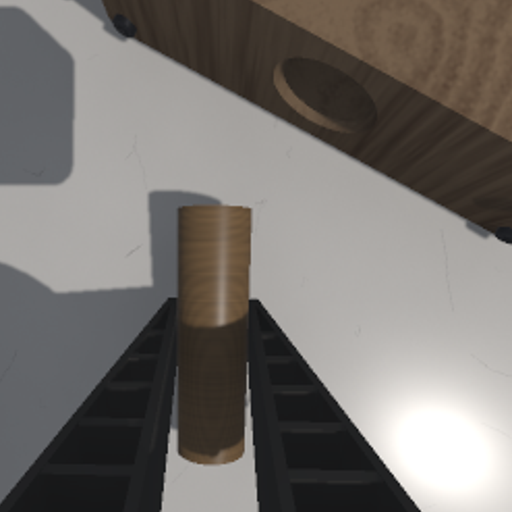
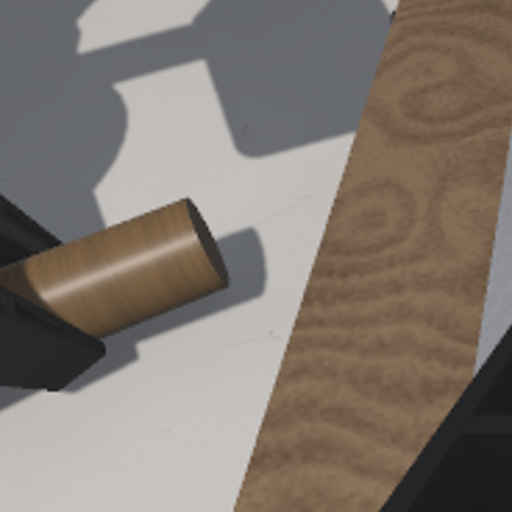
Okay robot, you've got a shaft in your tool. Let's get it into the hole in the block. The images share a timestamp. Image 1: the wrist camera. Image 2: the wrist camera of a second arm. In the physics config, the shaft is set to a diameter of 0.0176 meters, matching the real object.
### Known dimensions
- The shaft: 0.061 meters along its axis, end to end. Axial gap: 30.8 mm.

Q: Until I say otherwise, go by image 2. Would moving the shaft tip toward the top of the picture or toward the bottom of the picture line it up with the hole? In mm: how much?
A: Down, 3.8 mm
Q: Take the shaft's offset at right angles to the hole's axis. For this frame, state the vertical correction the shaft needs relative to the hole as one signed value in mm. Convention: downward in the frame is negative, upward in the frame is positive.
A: -3.8 mm
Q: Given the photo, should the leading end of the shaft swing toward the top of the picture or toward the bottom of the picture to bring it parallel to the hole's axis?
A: Down
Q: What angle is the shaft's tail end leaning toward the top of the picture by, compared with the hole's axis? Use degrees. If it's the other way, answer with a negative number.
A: -24
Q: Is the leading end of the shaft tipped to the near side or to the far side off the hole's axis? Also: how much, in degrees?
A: Far side, 15 degrees
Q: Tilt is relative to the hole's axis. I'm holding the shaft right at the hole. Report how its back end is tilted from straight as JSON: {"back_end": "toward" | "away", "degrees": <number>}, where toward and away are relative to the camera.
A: {"back_end": "toward", "degrees": 15}
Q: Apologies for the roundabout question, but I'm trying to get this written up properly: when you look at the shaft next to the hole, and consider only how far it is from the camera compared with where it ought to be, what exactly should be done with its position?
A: Move it closer to the camera
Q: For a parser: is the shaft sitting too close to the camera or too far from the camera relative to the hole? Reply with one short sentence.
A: It is too far from the camera.
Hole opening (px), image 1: (323, 98)
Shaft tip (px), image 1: (214, 208)
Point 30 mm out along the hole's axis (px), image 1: (257, 222)
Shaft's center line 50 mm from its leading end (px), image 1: (211, 410)
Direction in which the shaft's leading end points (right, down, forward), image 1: [0.01, -0.98, -0.19]
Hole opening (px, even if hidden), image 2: (361, 265)
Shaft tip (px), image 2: (208, 242)
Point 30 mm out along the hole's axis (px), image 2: (183, 264)
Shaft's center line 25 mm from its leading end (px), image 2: (64, 299)
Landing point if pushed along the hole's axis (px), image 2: (380, 243)
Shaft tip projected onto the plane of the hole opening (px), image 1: (278, 87)
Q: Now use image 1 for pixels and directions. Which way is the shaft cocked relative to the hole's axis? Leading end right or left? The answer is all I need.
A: Left
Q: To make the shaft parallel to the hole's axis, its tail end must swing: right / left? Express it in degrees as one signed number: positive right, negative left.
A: -27
